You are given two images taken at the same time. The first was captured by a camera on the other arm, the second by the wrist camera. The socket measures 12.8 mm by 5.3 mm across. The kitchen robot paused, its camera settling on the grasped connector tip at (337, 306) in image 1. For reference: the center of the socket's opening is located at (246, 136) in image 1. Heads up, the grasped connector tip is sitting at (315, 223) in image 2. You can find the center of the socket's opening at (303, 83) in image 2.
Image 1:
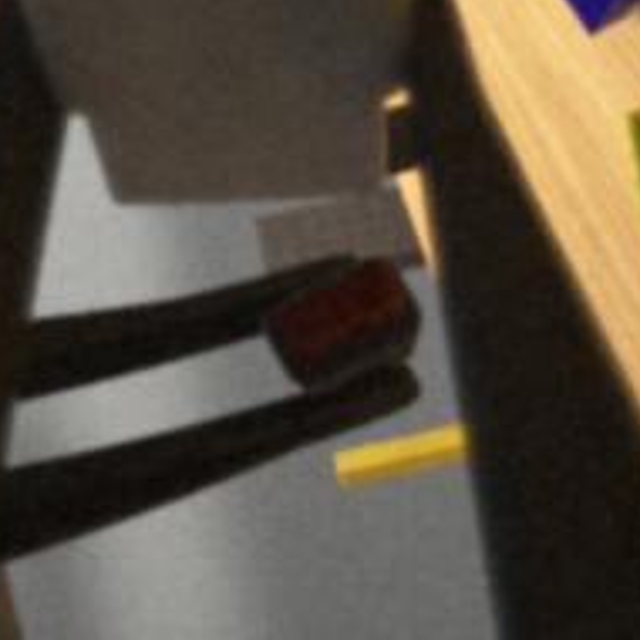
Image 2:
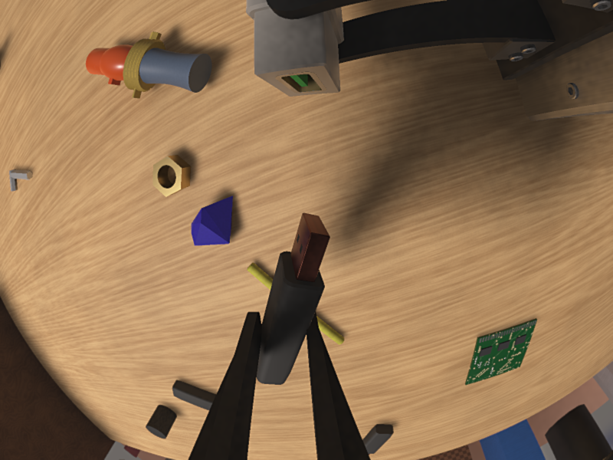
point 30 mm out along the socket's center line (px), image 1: (275, 309)
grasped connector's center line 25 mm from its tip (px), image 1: (345, 333)
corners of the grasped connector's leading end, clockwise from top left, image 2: (302, 211), (319, 215), (331, 236), (310, 232)
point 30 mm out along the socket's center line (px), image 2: (309, 231)
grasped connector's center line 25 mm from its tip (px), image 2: (288, 307)
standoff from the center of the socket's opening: 30 mm
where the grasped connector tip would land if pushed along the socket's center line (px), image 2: (310, 90)
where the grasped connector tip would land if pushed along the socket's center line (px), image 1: (323, 133)
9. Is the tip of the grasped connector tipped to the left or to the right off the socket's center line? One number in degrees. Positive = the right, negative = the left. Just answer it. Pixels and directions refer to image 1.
-3
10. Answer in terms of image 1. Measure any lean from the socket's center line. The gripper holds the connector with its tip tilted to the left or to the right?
The tip is tilted to the left.
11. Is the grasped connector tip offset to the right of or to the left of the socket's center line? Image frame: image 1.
right
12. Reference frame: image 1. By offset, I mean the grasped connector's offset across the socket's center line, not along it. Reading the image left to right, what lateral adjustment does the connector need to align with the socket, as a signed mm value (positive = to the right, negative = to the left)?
-6 mm
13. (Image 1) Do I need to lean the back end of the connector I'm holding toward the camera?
Yes.
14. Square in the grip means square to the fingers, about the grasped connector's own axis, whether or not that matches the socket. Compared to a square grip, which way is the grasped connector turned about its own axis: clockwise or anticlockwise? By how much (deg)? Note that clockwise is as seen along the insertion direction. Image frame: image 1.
clockwise, 6 degrees
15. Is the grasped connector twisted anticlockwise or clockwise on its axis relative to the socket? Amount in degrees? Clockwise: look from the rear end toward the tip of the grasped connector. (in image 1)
clockwise, 24 degrees
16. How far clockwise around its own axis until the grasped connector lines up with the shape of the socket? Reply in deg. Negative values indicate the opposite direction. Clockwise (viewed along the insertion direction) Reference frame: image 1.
-24
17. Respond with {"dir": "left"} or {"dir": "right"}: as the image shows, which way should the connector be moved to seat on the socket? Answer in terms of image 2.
{"dir": "left"}
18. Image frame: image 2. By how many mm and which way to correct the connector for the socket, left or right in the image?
1 mm left
